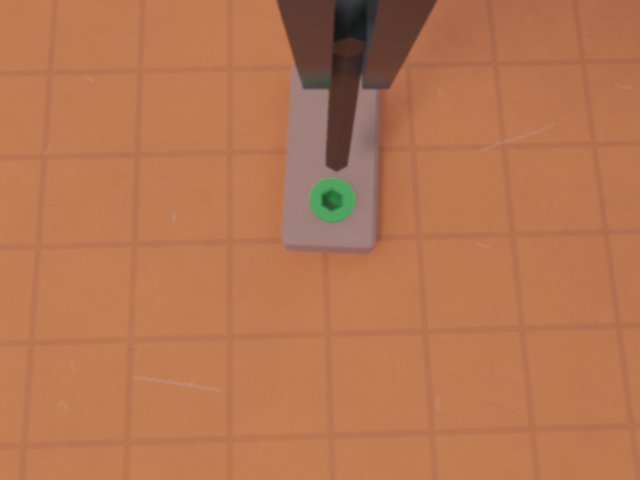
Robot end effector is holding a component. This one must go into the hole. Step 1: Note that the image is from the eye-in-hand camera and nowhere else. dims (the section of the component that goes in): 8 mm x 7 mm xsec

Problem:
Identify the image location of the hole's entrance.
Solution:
[332, 199]

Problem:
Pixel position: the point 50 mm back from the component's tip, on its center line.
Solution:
[343, 92]

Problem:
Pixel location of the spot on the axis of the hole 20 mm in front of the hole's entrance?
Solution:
[334, 181]

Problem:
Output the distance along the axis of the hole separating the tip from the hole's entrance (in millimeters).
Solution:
41 mm

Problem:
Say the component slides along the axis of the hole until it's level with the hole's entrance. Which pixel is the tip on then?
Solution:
[332, 199]

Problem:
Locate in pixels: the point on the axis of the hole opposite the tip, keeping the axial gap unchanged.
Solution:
[336, 160]

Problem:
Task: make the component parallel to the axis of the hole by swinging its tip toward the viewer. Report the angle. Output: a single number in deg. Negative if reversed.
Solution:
1

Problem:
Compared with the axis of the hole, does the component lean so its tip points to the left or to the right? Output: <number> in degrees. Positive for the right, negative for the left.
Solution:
0
